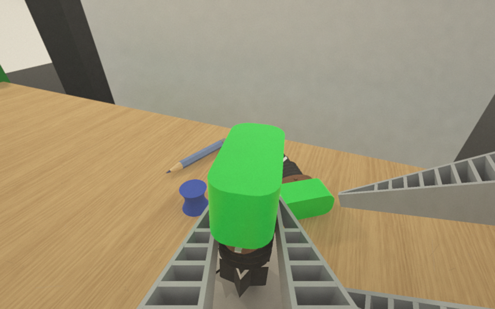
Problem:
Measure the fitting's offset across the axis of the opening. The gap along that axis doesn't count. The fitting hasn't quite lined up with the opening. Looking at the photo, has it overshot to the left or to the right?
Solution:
It has overshot to the right.

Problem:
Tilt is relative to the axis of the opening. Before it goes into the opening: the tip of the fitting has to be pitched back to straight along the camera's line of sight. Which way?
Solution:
Away from the lens

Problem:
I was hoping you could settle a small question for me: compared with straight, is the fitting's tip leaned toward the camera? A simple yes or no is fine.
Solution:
Yes

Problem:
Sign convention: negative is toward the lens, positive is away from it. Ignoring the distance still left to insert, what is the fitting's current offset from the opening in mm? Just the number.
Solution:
-2.8

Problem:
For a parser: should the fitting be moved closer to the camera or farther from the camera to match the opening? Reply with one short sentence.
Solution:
It should be moved farther from the camera.

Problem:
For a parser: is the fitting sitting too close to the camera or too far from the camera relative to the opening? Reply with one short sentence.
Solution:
It is too close to the camera.

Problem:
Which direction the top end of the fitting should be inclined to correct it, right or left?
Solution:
It should be inclined to the left.
